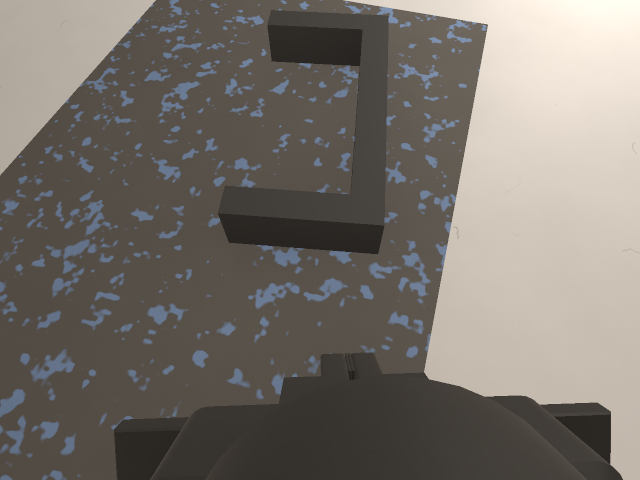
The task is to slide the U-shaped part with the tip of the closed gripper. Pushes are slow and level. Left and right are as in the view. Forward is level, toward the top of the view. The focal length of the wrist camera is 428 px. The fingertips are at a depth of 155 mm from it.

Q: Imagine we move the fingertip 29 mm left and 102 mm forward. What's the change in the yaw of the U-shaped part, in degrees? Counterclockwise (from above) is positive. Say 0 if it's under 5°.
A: -11
